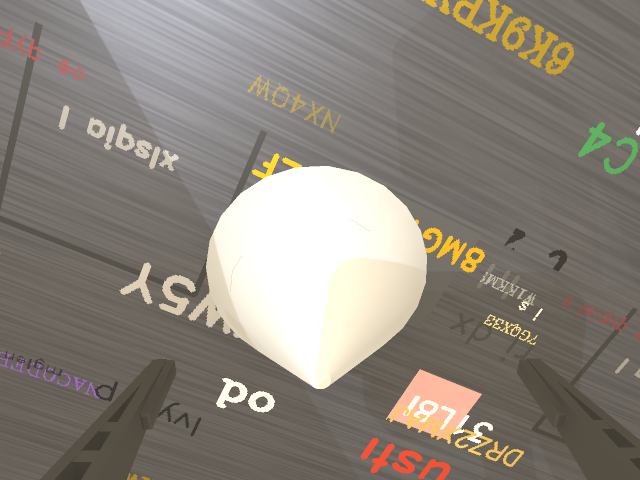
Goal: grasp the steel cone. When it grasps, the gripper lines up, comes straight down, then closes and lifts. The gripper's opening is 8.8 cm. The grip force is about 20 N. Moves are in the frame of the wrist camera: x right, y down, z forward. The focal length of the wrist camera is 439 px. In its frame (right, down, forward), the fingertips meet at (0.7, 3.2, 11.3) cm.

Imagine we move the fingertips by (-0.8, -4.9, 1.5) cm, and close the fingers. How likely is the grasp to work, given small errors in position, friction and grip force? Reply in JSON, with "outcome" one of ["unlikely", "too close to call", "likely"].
{"outcome": "unlikely"}

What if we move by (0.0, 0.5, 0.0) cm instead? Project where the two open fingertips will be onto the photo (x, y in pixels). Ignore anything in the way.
(176, 387) and (517, 386)

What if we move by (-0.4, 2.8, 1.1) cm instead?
(176, 453) and (487, 451)
